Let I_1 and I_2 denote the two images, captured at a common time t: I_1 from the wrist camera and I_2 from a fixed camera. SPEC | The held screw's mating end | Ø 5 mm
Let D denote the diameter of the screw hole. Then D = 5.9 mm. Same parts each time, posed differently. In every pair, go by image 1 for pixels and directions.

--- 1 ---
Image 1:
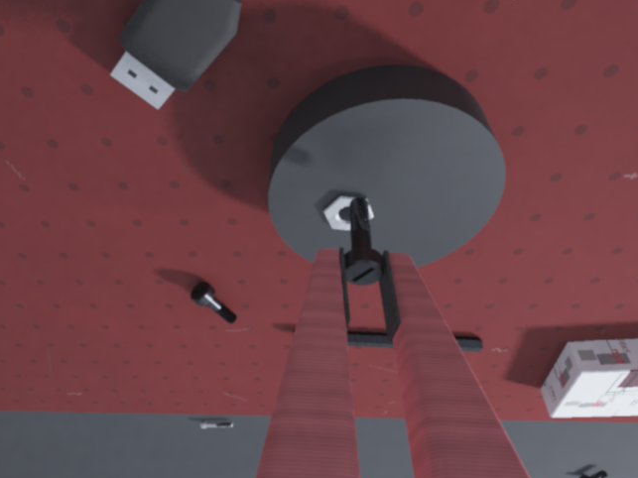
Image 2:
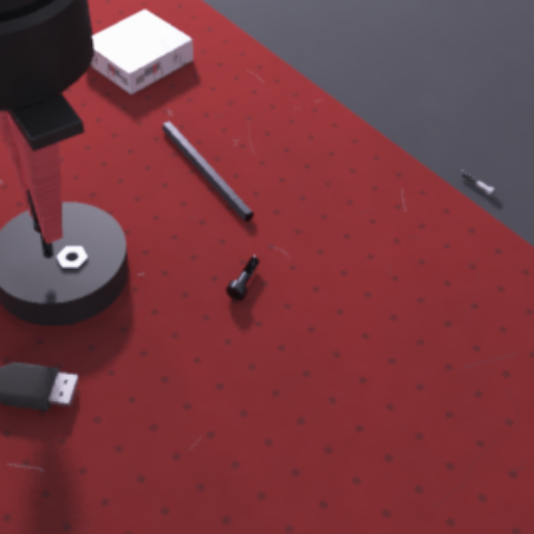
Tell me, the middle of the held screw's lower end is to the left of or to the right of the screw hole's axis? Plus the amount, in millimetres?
Right, 3.1 mm
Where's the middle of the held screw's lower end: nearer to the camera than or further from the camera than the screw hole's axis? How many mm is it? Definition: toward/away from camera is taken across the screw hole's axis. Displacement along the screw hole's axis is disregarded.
Nearer, 10.0 mm

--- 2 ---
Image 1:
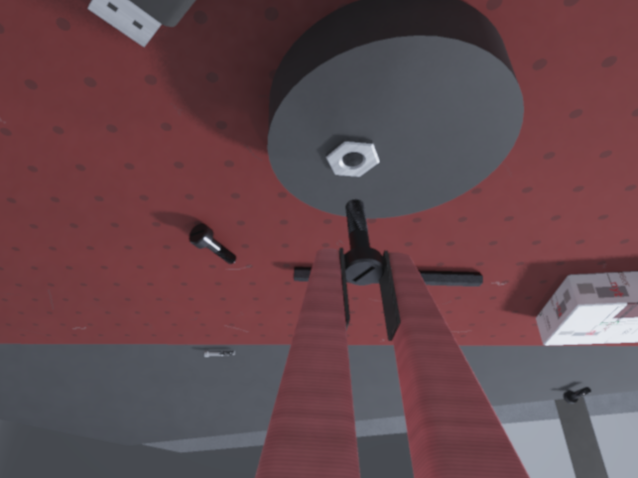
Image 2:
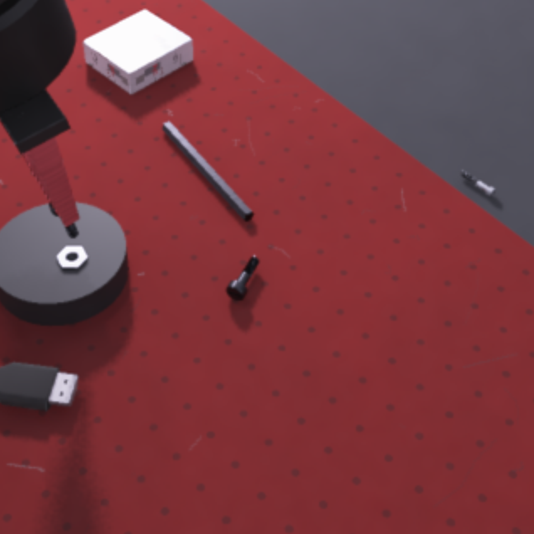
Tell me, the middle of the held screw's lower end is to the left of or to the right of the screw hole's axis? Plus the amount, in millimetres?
Left, 0.5 mm
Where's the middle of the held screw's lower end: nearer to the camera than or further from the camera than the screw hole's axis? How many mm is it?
Further, 2.7 mm

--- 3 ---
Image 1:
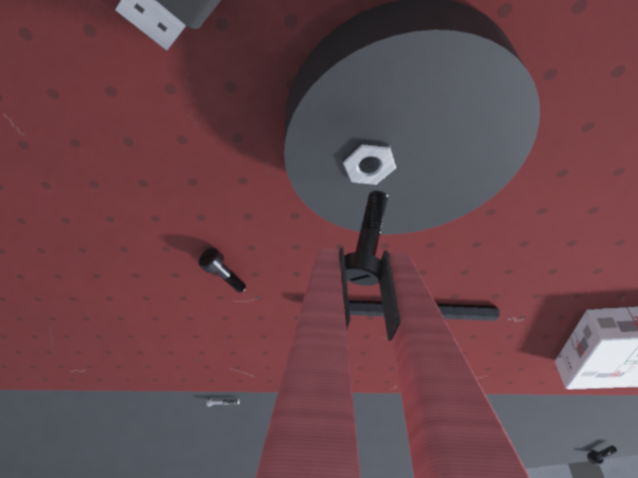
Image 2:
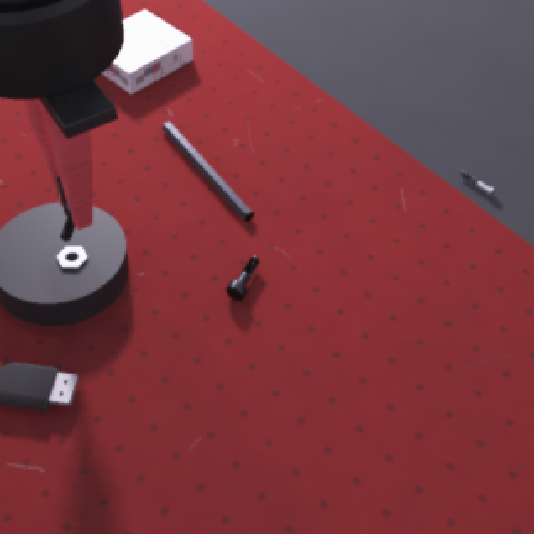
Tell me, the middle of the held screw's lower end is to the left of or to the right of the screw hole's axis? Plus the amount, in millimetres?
Right, 1.1 mm
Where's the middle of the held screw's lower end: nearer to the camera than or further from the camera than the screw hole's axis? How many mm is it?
Nearer, 0.7 mm

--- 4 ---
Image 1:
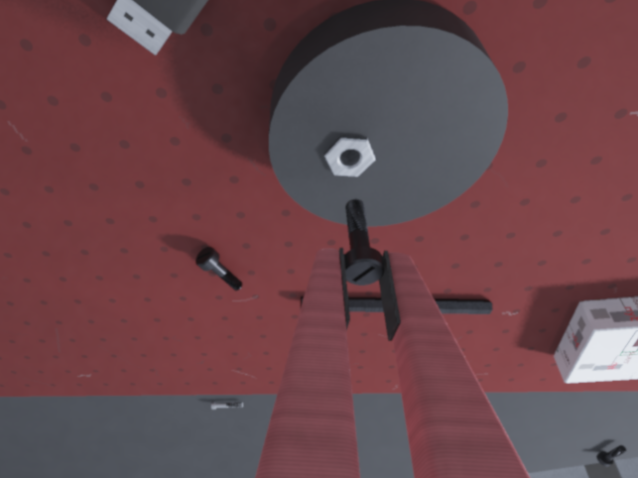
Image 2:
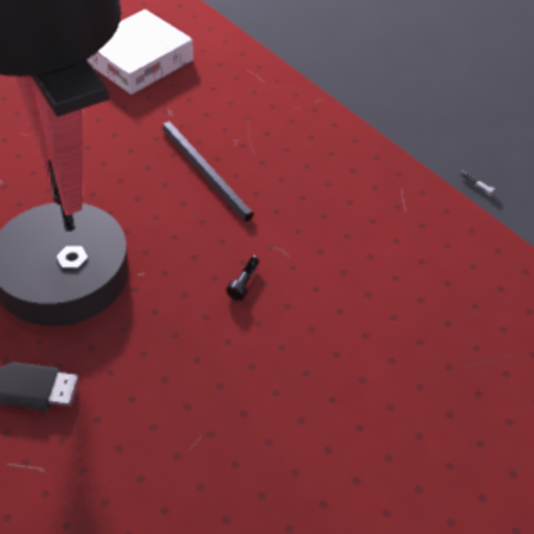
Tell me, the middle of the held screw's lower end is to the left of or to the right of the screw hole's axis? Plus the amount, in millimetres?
Left, 0.4 mm
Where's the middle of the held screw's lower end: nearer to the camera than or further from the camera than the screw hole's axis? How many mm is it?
Further, 1.4 mm

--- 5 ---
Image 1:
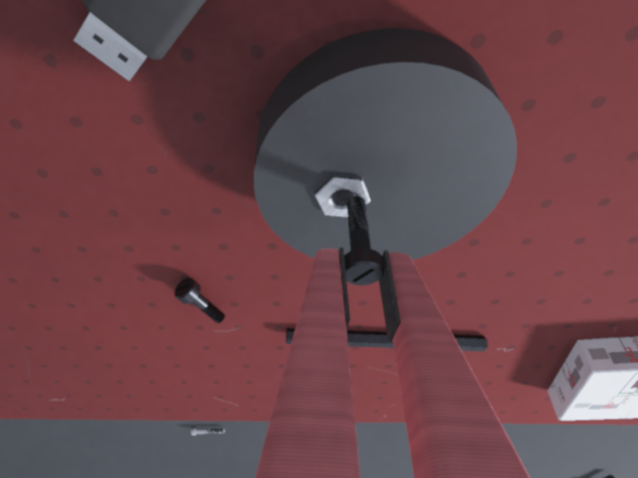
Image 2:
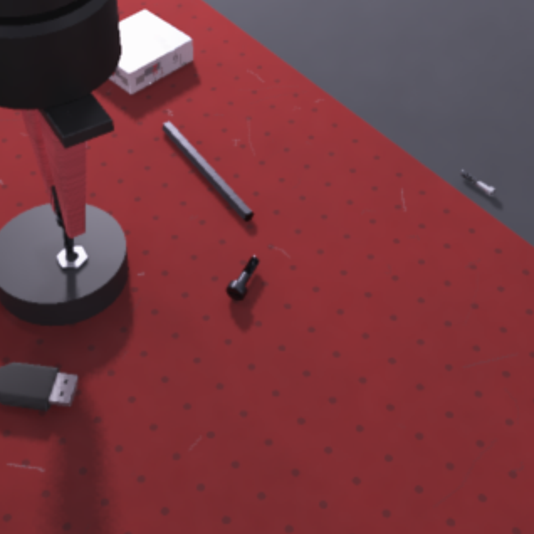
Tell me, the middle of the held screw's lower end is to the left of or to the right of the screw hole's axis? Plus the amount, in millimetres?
Right, 3.3 mm
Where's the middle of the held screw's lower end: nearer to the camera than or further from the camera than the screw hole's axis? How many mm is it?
Further, 1.3 mm
